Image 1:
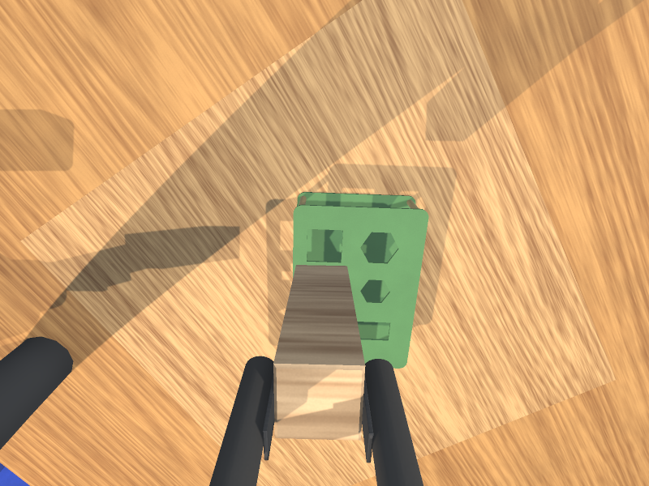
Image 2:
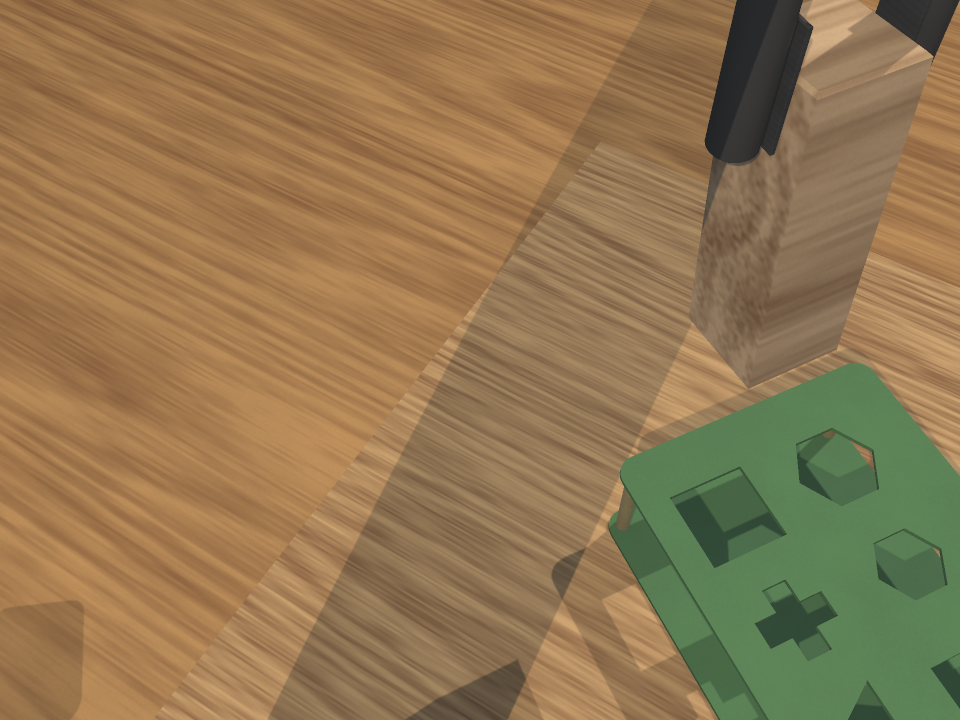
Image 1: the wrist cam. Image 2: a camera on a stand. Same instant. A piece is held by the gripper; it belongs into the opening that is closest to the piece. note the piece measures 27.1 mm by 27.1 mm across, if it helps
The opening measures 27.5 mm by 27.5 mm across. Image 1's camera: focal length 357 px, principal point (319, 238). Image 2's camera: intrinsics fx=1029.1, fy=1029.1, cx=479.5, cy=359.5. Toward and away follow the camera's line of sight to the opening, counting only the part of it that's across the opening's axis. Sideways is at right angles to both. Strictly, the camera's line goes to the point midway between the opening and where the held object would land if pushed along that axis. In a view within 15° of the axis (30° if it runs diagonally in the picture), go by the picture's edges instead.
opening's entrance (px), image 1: (324, 246)
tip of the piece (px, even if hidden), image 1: (321, 288)
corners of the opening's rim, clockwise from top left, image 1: (307, 229), (343, 230), (341, 262), (306, 261)
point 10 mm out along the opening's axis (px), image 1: (324, 251)
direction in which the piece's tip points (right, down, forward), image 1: [0.01, -0.26, 0.96]
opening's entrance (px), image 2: (727, 515)
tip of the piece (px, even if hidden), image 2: (760, 335)
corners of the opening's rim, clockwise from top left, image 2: (669, 497), (740, 466), (787, 534), (714, 568)
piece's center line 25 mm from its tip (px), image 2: (776, 268)
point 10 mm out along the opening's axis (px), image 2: (733, 501)
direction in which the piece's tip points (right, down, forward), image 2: [0.05, 0.63, 0.77]
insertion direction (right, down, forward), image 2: [0.01, 0.57, 0.82]
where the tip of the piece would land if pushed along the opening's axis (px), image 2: (703, 490)
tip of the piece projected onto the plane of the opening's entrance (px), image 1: (322, 232)
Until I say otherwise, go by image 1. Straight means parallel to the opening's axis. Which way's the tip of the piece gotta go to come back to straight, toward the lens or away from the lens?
Toward
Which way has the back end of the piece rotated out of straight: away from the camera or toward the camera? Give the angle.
Toward the camera, 6°
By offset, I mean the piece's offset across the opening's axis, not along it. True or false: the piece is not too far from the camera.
True
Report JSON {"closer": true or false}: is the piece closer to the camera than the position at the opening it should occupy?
{"closer": true}
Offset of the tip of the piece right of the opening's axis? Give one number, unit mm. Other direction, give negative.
-1.9
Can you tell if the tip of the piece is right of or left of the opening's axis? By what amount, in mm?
1.9 mm left
